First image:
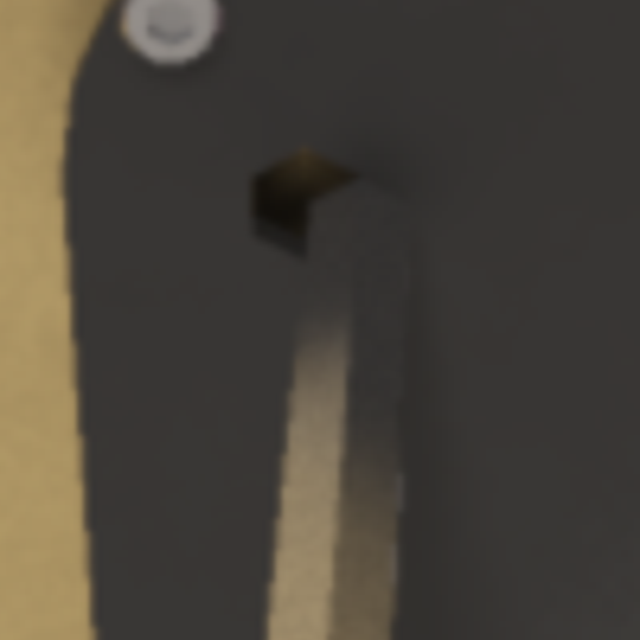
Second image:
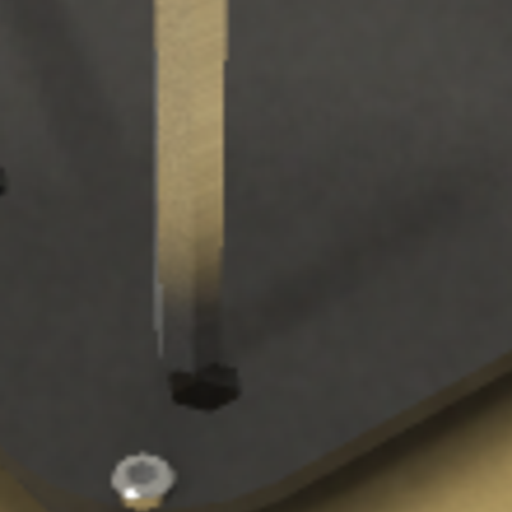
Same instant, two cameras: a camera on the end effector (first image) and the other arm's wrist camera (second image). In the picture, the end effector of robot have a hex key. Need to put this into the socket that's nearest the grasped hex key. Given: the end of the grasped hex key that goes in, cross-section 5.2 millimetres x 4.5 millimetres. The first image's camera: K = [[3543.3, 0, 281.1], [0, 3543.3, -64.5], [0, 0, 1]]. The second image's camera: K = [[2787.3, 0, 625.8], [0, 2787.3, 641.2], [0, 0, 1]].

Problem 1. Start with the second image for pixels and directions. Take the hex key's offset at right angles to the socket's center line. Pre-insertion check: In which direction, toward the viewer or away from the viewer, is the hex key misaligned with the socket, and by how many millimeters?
Away from the viewer, 2.3 mm
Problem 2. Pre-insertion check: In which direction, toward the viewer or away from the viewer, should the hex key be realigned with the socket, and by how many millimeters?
Toward the viewer, 2.3 mm
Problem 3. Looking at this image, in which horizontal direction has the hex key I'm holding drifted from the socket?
To the left.
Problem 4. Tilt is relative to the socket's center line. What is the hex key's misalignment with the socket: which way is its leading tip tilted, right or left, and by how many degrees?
Left, 2 degrees
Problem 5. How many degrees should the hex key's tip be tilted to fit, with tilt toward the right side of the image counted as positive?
2°
